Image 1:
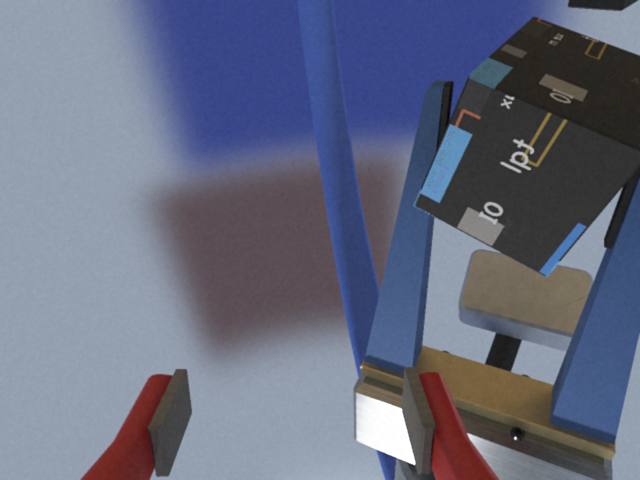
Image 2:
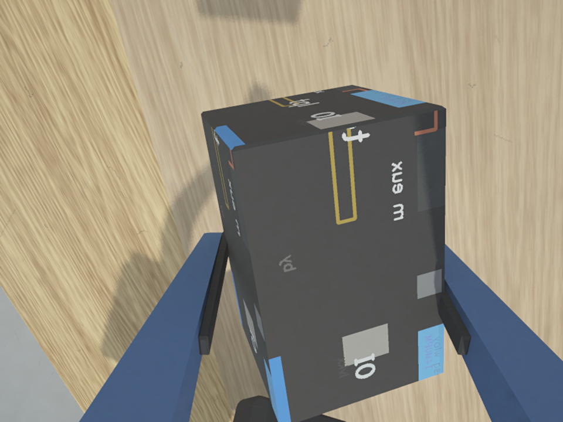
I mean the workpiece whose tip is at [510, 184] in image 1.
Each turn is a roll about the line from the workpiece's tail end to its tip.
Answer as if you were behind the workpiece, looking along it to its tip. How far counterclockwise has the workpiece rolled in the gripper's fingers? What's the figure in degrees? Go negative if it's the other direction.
17
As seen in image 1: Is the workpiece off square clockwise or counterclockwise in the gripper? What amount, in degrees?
17° clockwise
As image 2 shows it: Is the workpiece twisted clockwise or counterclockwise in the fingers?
Counterclockwise
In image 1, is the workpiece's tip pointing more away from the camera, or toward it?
Toward
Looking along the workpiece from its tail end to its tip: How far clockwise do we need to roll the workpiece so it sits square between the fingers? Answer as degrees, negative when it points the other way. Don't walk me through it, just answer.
17
